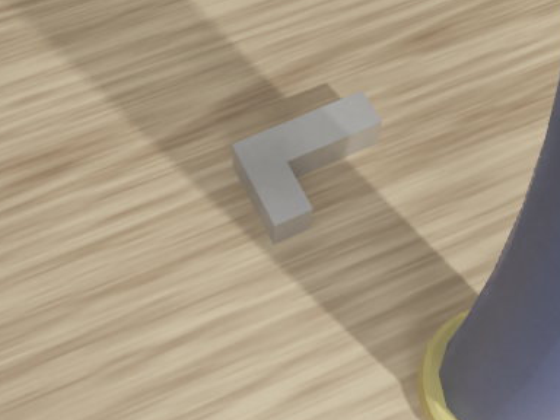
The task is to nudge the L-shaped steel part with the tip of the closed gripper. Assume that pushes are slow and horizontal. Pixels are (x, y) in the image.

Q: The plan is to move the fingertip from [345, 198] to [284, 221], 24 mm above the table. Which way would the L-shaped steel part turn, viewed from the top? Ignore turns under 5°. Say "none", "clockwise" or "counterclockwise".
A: clockwise

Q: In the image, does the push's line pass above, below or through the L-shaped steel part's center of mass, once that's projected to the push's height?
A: Below it

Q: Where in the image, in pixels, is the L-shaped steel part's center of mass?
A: [299, 160]

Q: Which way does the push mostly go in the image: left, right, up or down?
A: left
